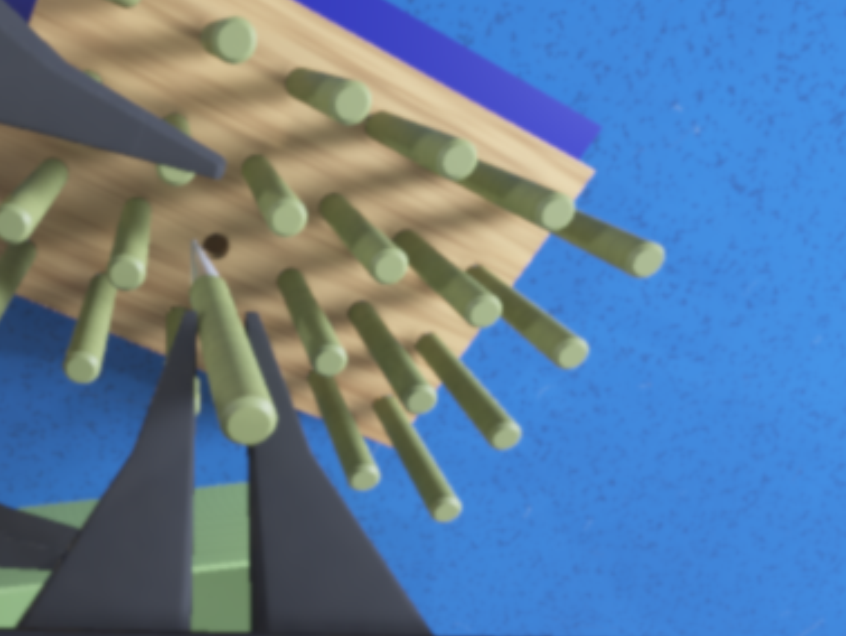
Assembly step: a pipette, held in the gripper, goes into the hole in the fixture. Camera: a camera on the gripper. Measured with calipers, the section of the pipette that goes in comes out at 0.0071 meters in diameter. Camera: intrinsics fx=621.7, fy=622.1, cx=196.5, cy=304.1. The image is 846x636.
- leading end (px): (193, 242)
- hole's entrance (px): (215, 246)
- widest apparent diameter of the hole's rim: 28 px
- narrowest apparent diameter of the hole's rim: 26 px
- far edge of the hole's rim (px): (217, 259)
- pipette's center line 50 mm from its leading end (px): (219, 327)
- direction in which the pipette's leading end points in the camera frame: [-0.10, -0.40, 0.91]
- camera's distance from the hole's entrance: 17.4 cm
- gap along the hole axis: 15.0 mm
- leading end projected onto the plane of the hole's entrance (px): (191, 225)

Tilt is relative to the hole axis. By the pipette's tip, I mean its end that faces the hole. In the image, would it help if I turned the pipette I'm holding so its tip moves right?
Yes

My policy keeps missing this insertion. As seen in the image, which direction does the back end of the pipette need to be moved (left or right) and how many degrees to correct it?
Left, 3.5 degrees

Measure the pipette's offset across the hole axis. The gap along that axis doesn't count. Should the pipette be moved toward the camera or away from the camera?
away from the camera

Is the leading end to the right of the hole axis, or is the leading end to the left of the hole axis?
left
